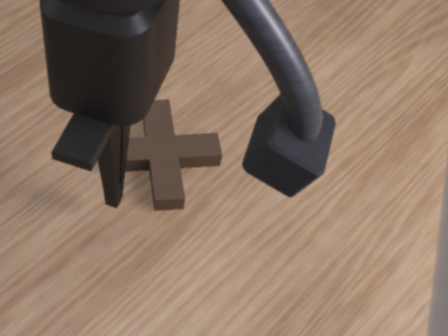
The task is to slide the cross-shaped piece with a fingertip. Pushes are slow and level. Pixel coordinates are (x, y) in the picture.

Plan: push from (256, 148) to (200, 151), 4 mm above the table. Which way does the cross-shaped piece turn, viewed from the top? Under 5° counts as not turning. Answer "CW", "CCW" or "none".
none
